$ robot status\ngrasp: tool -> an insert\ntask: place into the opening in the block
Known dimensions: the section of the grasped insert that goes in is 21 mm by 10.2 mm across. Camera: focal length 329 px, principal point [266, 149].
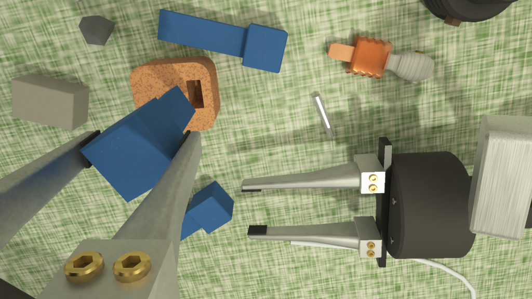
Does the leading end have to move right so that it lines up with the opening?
yes
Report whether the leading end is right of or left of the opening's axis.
left
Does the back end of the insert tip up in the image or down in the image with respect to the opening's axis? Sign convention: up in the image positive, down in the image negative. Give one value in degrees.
0
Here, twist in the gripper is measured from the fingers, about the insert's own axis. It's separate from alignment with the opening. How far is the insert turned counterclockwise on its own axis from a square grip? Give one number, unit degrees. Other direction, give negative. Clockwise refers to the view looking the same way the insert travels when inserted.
31
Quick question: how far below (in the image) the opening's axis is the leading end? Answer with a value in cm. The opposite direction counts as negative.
-0.07
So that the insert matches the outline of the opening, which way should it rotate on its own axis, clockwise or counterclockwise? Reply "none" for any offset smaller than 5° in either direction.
clockwise
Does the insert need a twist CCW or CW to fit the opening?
It needs a 27° twist CW.
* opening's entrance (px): [195, 94]
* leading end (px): [180, 102]
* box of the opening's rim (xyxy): [185, 79, 204, 109]
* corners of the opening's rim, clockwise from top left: [185, 80], [200, 79], [204, 108], [190, 109]
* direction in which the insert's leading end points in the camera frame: [-0.02, -0.40, 0.92]
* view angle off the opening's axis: 17°
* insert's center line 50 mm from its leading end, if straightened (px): [159, 126]
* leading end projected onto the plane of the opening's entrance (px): [188, 93]
